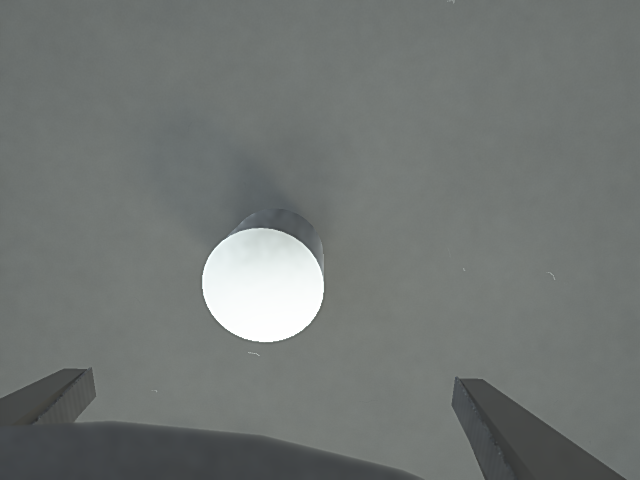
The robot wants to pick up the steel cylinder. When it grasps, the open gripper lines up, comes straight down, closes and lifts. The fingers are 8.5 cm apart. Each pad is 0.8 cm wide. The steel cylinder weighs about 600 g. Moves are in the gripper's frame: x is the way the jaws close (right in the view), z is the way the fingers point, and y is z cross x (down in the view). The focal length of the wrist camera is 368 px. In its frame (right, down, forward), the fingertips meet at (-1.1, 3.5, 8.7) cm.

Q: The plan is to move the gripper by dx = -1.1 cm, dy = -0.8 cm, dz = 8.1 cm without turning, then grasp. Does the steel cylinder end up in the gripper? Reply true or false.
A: true
